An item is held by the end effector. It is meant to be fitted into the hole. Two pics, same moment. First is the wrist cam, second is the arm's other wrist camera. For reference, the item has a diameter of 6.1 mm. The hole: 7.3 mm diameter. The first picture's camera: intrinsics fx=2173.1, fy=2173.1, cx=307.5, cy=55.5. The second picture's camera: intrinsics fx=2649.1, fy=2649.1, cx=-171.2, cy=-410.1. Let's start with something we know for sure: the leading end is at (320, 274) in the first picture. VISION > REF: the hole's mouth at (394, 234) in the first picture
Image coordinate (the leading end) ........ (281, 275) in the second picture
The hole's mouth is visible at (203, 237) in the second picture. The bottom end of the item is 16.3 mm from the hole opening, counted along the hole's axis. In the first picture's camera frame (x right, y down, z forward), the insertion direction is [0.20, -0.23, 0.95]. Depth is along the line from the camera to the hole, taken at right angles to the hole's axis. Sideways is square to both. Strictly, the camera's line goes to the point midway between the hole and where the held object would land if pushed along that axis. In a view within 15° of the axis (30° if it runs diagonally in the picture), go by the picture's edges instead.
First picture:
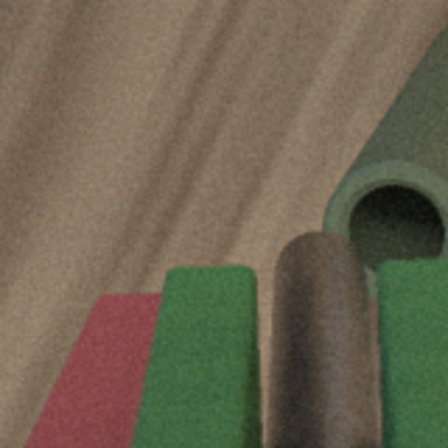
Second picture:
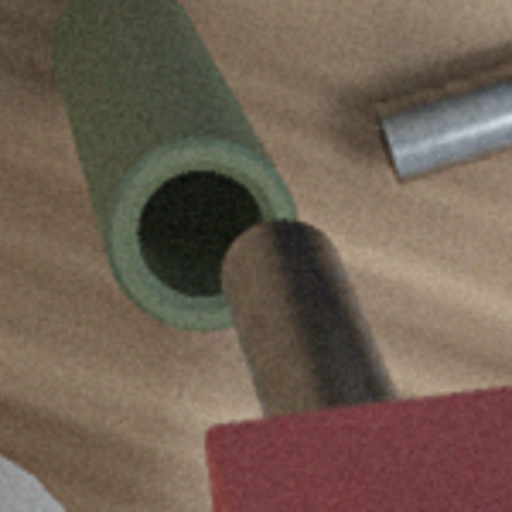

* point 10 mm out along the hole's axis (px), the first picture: (371, 279)
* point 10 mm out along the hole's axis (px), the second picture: (225, 289)
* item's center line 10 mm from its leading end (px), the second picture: (320, 378)
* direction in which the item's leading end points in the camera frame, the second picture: [-0.01, -0.23, 0.97]
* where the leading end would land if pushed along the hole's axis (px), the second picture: (239, 192)
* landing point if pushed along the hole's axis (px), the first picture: (363, 202)
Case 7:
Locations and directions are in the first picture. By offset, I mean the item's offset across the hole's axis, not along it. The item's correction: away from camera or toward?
Away from the camera.
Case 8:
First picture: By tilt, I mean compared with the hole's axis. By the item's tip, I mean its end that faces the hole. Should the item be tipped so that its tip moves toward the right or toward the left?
Its tip should move toward the right.
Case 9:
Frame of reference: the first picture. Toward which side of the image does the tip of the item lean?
Left
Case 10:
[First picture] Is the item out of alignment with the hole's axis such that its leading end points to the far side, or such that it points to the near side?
far side
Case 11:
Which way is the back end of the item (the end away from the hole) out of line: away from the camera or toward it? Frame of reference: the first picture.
Toward it
